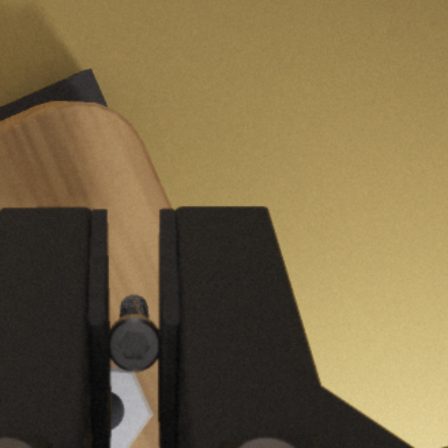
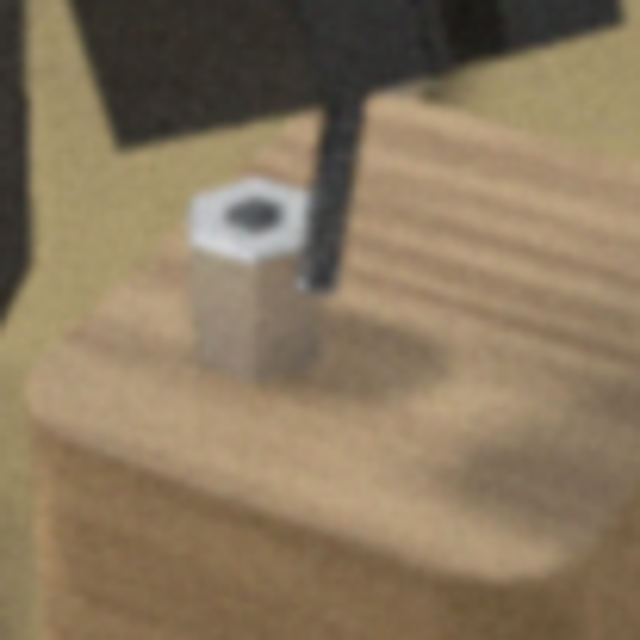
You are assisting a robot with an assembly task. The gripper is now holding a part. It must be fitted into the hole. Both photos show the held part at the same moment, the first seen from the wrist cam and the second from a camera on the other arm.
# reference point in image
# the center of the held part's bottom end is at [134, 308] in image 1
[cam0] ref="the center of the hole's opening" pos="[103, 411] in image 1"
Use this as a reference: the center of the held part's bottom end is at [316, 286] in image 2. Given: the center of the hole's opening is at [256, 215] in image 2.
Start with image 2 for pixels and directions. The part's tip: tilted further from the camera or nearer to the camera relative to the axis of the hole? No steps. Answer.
nearer
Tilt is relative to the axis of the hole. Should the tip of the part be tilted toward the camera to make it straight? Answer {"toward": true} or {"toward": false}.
{"toward": false}
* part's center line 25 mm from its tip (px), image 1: [134, 345]
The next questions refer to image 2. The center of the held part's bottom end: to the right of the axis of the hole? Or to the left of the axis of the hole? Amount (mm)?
right, 4 mm
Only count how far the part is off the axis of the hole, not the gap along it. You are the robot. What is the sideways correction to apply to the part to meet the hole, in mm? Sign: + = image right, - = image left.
-4 mm
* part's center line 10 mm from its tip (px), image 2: [336, 156]
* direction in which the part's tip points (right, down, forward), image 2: [-0.07, 0.75, 0.65]
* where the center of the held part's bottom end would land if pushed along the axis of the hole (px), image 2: [316, 302]
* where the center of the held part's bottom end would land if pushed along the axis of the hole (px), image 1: [132, 306]
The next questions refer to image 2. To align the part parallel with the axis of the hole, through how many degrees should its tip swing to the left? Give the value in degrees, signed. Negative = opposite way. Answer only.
-7
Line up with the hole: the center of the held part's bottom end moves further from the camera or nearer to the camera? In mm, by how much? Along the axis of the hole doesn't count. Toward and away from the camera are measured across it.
further, 11 mm
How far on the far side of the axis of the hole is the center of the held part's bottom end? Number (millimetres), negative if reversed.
-11
